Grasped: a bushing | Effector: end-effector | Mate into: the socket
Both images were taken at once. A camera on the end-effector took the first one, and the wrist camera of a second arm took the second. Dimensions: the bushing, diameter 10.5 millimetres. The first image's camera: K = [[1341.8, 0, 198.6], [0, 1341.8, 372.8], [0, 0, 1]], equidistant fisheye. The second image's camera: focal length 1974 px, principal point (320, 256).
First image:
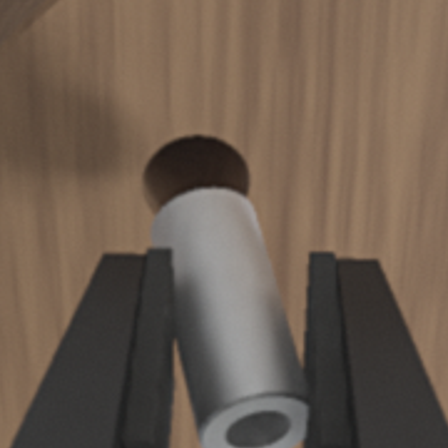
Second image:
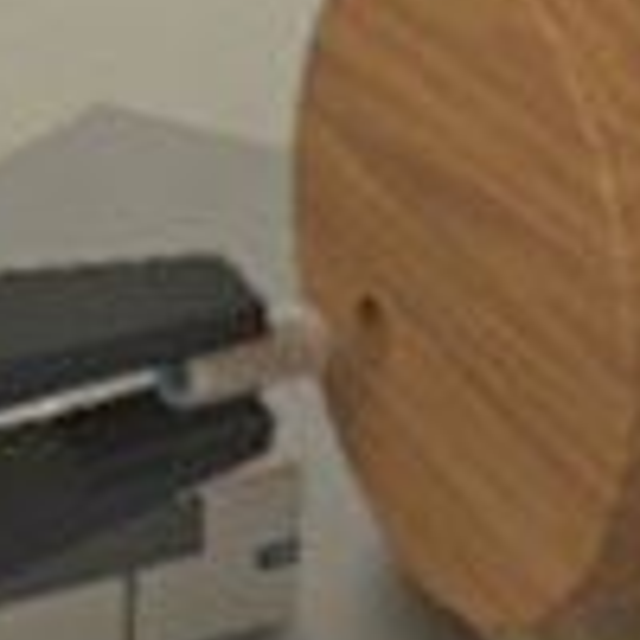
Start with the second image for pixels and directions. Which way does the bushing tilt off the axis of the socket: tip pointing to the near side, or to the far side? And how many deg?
far side, 19°

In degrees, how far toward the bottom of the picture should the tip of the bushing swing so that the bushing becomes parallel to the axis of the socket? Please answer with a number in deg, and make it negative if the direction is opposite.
2

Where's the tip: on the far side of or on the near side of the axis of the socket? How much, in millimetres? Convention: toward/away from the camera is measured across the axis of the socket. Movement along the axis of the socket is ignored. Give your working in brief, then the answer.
The second image: tip at (305, 341), socket at (372, 333)
The first image: tip at (203, 226), socket at (196, 183)
Let g be the gap along the axis, d the offset away from the second image's camera, and s the offset downward in the second image
s ≈ -0.4 mm
In the second image it looks 9.8 mm out along the axis: 0.91 g + 0.41 d = 9.8
In the first image it looks 4.3 mm out along the axis: 0.48 g - 0.8 d + 0.36 s = 4.3
Solving: g = 10.4 mm, d = 0.7 mm
=> far side, 0.7 mm
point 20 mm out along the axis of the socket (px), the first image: (210, 286)
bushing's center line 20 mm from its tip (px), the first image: (247, 389)
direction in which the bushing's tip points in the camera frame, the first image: [-0.20, -0.79, 0.58]
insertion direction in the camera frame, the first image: [-0.07, -0.60, 0.80]
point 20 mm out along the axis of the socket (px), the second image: (247, 353)
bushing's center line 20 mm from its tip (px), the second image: (200, 364)
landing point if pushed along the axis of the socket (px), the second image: (369, 330)
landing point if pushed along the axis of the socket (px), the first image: (195, 176)

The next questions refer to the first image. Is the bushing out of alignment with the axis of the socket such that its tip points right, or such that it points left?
left

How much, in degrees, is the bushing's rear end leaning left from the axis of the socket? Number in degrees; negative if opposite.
-5
